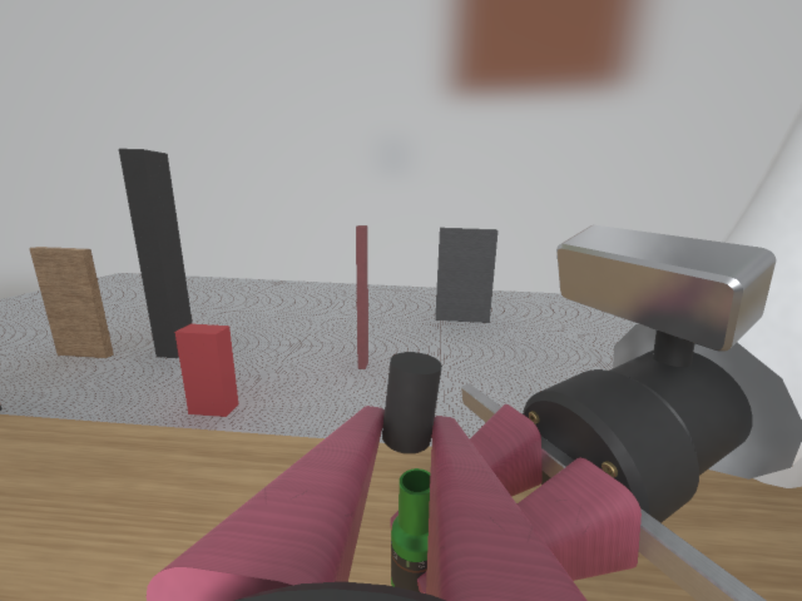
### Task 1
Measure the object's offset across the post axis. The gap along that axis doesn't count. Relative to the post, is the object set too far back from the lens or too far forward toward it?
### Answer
Too far back from the lens, 6 mm.

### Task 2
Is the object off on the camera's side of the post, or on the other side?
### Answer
the other side

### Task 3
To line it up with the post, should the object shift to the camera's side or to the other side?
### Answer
the camera's side

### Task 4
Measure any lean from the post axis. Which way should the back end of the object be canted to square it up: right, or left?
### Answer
It should be canted left.

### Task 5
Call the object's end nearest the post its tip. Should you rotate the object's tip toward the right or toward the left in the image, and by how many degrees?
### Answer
Toward the right, 6°

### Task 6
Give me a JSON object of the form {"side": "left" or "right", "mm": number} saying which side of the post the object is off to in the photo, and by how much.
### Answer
{"side": "left", "mm": 3}

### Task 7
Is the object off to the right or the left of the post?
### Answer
It's off to the left.

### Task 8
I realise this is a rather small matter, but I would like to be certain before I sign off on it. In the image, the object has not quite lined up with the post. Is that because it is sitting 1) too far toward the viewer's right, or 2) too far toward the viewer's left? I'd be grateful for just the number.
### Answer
2
